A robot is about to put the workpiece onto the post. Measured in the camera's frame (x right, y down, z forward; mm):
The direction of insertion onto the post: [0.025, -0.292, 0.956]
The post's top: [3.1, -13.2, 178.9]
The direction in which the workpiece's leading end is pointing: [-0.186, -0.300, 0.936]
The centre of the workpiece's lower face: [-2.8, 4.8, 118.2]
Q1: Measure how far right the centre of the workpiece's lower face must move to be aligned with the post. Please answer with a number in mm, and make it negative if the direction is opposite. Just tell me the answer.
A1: 4.3
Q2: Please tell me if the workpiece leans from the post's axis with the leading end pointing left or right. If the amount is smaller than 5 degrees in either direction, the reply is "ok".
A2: Left
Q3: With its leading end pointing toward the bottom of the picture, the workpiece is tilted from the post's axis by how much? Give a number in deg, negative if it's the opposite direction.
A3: -1
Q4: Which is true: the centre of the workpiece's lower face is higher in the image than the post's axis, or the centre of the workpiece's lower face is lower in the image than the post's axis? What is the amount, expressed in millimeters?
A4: 0.6 mm higher
